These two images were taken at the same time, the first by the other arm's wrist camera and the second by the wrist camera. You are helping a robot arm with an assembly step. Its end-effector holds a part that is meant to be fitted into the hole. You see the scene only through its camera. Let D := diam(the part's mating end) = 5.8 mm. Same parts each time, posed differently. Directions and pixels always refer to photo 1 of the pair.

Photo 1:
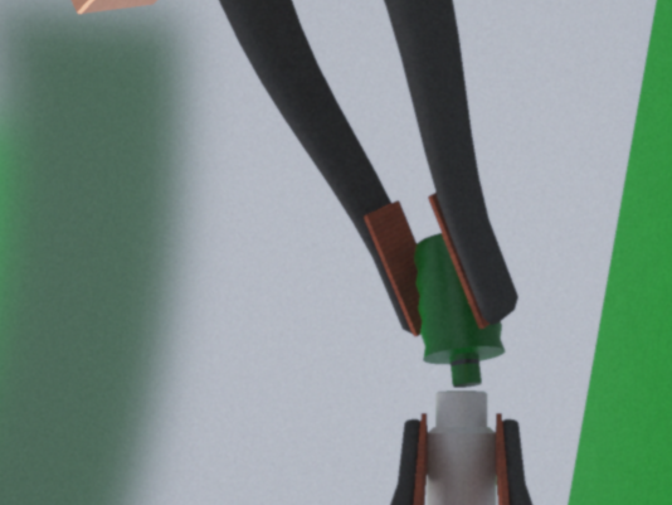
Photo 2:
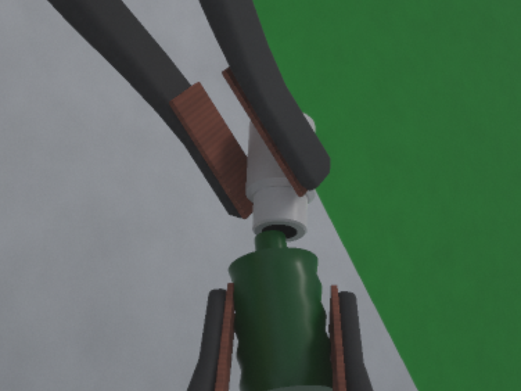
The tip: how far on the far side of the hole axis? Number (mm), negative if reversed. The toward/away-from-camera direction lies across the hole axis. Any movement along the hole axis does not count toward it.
-1

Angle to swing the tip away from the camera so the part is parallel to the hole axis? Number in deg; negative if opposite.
5

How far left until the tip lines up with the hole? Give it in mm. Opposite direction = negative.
1

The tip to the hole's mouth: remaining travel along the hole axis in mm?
1 mm

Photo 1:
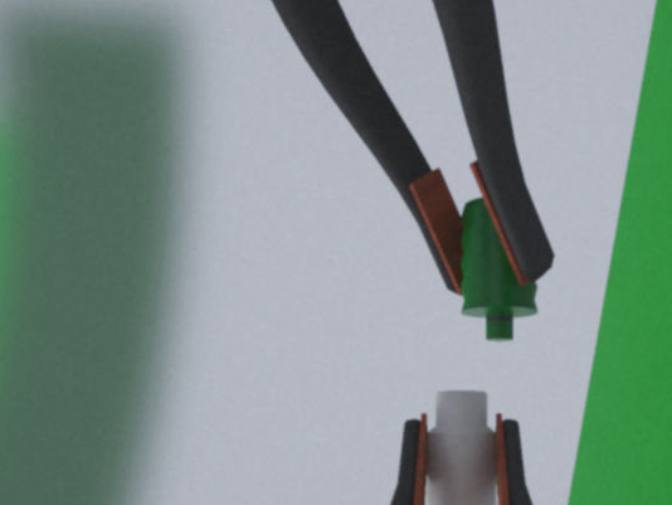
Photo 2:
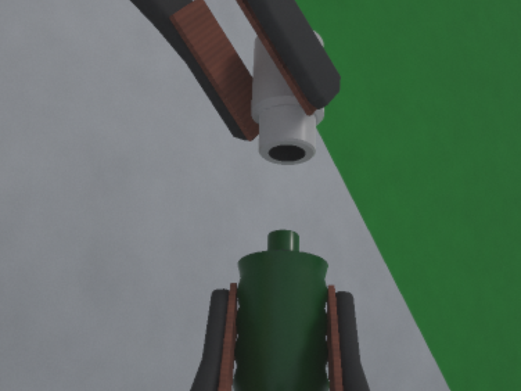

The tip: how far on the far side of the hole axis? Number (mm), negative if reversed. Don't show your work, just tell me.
8

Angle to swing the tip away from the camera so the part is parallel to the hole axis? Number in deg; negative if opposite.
0

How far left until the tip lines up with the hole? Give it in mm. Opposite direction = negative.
8

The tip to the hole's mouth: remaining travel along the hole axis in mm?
11 mm
